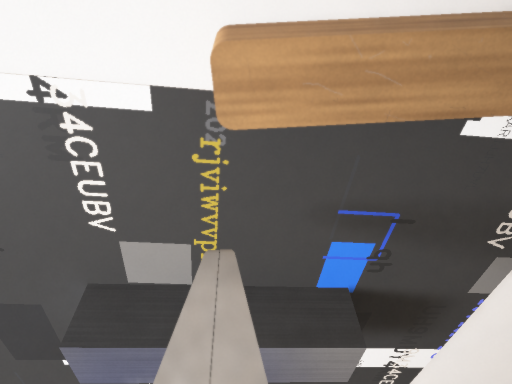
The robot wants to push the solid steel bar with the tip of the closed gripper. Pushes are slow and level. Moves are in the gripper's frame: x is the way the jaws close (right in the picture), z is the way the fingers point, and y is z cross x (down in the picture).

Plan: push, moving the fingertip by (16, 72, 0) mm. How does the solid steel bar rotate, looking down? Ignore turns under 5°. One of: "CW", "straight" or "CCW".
CW

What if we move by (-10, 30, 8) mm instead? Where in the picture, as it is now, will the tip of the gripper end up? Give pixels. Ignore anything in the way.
(203, 290)

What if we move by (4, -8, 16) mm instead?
(231, 202)
